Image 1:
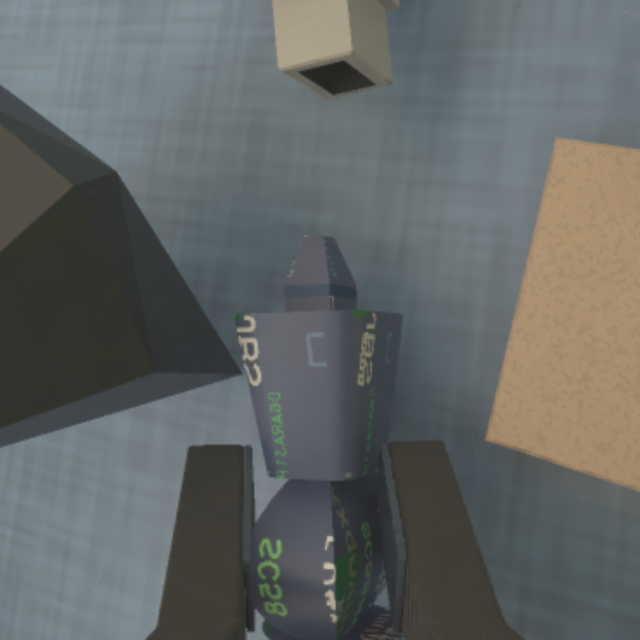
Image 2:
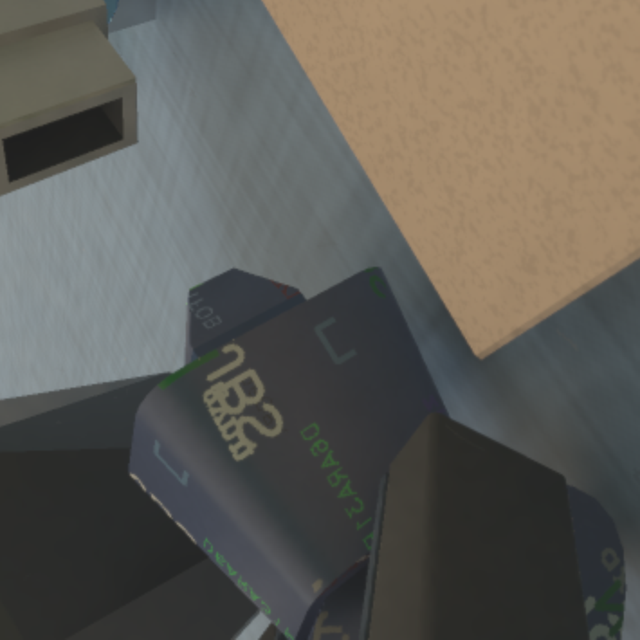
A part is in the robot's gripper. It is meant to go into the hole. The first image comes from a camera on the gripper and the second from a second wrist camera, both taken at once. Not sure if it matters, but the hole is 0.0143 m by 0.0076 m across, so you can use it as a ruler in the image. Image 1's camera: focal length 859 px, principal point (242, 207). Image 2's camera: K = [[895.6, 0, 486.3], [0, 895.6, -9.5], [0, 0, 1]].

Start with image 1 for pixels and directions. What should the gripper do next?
Tilt the part's tail end 3° right, pivoting on its tip. Roll it 4° counterclockwise, as seen from its tail end. Shift the part 5 mm right and 10 mm toward the camera. Then push it straight in.

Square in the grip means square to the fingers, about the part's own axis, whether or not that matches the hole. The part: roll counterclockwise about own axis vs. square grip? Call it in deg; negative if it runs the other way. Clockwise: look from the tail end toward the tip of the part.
+22
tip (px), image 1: (319, 237)
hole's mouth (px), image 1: (338, 78)
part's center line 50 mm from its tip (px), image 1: (332, 560)
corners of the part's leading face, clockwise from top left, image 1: (304, 235), (322, 234), (334, 238), (317, 239)
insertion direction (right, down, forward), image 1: [-0.07, -0.98, 0.19]
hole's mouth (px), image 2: (66, 139)
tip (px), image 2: (210, 285)
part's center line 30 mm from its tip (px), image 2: (352, 498)
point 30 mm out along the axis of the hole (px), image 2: (182, 315)
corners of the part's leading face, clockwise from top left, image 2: (189, 288), (233, 267), (230, 282), (186, 303)
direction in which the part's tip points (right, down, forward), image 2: [-0.65, -0.59, 0.49]
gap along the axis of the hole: 23 mm
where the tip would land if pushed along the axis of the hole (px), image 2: (125, 163)
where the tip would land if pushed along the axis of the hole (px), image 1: (307, 101)
